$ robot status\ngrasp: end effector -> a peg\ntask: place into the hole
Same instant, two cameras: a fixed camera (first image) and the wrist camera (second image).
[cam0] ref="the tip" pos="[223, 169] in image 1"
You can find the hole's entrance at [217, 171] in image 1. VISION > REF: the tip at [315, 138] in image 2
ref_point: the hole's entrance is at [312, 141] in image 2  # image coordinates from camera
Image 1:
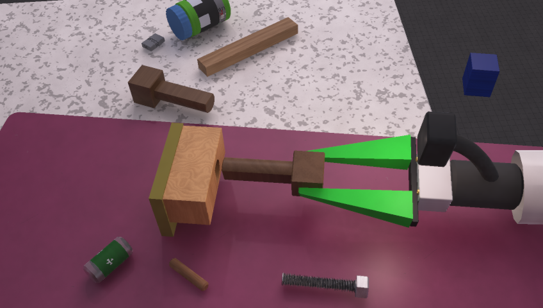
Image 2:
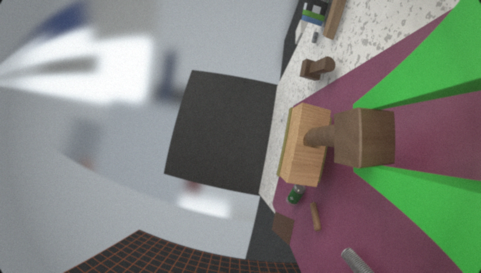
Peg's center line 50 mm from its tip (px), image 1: [274, 172]
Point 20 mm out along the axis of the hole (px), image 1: [237, 172]
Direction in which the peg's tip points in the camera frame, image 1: [-0.99, -0.06, 0.09]
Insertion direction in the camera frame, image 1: [-0.99, -0.06, 0.09]
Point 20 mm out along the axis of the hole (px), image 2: [320, 141]
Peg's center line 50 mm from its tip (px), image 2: [339, 138]
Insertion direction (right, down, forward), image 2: [0.01, 0.01, 1.00]
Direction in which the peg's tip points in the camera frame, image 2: [0.01, 0.01, 1.00]
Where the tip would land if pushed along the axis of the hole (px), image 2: [313, 138]
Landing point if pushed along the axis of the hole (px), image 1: [217, 168]

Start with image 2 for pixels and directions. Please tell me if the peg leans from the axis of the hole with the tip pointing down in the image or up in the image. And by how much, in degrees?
0 deg

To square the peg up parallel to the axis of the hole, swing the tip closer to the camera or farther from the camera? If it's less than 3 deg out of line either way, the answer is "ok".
ok

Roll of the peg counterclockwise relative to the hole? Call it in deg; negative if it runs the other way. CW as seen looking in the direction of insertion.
12

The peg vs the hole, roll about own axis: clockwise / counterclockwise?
Counterclockwise
